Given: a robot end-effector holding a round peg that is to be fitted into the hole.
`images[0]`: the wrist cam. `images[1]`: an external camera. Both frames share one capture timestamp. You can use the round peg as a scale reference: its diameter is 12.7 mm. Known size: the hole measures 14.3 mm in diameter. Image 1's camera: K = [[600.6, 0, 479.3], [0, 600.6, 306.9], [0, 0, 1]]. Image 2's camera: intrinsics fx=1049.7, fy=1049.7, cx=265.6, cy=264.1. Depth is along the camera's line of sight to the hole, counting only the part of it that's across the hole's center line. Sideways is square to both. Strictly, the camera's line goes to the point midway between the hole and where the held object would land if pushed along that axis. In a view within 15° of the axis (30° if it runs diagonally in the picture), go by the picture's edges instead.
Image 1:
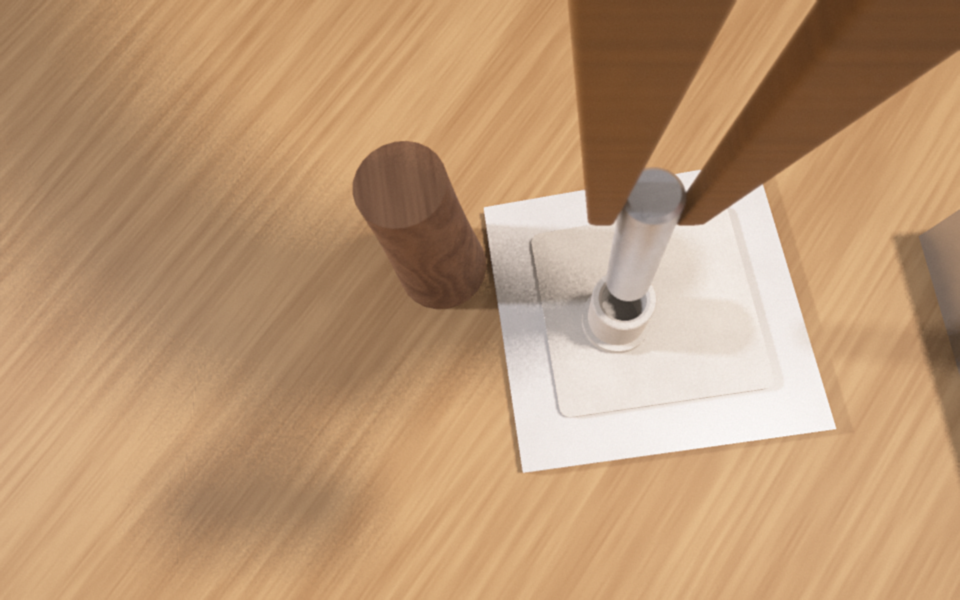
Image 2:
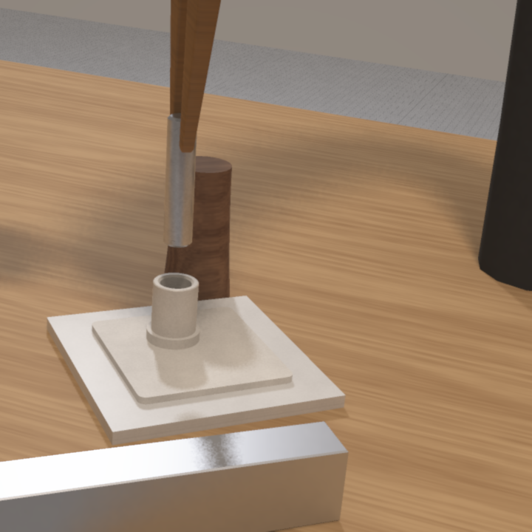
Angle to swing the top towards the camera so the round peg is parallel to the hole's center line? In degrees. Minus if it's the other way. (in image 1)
-1
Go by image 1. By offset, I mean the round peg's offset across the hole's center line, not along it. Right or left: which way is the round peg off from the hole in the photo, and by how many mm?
Left, 1 mm
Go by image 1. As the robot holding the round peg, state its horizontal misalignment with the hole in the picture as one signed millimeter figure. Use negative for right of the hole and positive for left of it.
+1 mm
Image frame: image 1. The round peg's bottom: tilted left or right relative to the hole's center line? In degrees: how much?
right, 1°
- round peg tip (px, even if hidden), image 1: (627, 280)
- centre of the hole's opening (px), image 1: (624, 298)
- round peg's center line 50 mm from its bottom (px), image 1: (649, 208)
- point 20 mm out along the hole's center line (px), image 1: (632, 278)
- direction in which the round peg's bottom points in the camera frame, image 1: [0.14, 0.27, 0.95]
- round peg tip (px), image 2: (177, 243)
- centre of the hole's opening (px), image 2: (176, 281)
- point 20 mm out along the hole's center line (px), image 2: (178, 239)
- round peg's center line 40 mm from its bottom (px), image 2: (181, 155)
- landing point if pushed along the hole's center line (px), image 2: (175, 280)
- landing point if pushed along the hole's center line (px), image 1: (621, 298)
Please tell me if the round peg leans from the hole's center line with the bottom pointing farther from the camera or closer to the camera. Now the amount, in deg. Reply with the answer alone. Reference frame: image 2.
closer, 1°
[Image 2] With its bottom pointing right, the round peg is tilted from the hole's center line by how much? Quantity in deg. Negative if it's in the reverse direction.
1
